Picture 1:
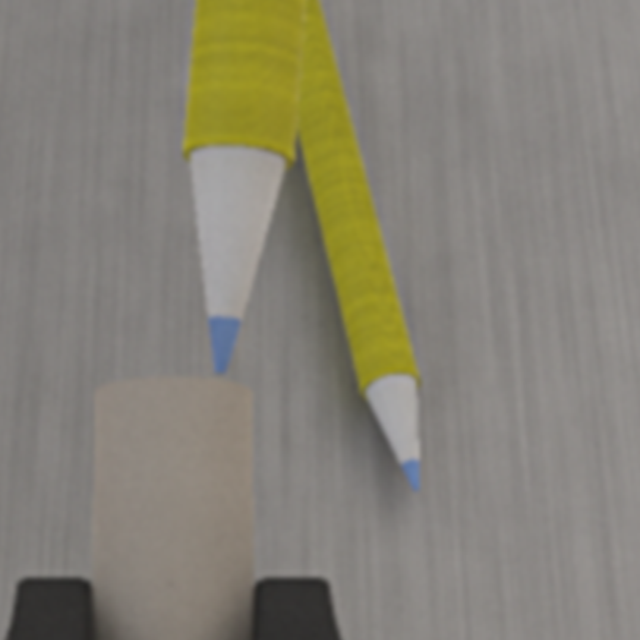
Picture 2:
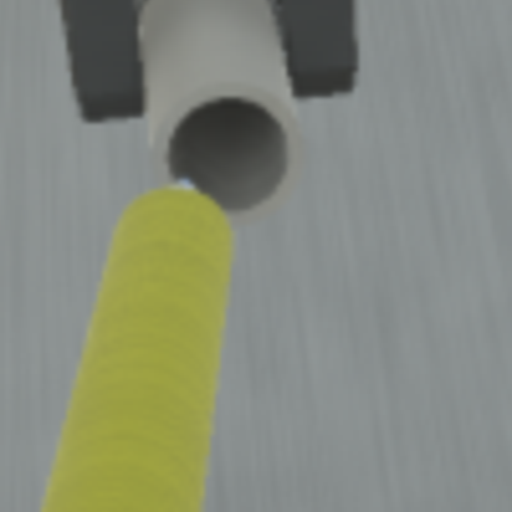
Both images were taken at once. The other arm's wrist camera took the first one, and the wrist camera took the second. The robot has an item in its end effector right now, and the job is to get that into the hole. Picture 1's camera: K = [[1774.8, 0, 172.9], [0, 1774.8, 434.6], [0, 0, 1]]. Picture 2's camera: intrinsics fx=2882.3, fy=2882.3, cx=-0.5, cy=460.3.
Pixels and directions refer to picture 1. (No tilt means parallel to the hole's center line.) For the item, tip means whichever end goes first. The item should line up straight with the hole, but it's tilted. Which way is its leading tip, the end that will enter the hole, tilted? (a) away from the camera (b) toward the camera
a
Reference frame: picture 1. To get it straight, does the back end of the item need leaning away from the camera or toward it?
Away from the camera
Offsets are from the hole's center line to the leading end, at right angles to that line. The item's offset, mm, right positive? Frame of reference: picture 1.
4.2 mm
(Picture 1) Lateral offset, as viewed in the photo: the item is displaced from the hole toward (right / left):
Right
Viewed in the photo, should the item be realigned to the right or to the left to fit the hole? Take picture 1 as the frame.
Left
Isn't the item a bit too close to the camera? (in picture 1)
No
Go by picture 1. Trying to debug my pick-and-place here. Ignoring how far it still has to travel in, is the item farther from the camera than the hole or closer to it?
Farther
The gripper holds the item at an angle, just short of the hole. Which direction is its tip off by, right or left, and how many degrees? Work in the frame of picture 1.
Left, 4.9 degrees
